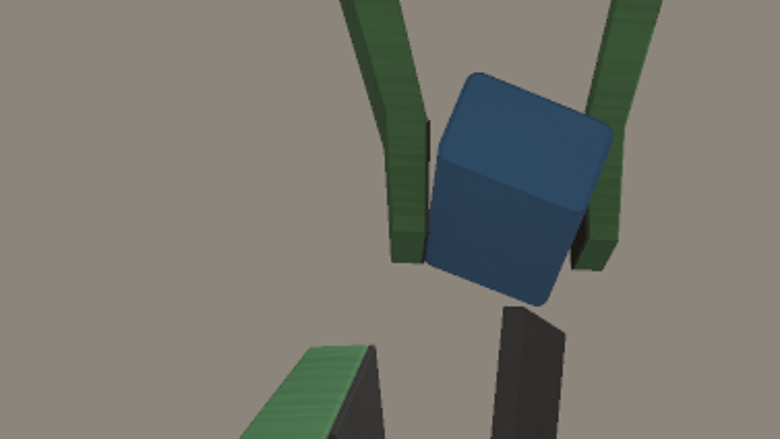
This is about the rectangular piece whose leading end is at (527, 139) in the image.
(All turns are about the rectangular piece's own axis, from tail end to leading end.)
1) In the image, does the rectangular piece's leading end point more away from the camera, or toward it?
Toward
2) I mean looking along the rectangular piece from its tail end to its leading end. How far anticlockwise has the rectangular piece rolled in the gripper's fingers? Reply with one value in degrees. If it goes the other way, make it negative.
20
